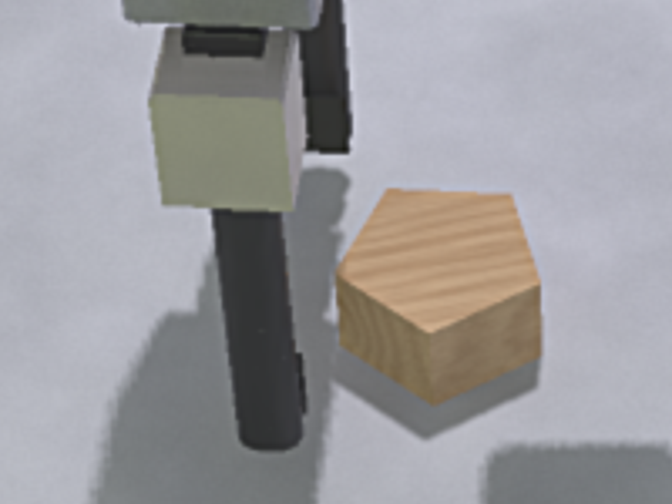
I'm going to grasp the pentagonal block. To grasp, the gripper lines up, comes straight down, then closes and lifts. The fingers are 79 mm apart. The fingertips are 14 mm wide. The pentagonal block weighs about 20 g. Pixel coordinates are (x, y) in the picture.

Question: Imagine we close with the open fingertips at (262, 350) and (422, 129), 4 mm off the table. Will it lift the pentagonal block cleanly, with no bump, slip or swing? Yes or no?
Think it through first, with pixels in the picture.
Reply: Way in: clear.
Between the pads: nothing. They close 4 mm to the side of it.
Answer: No
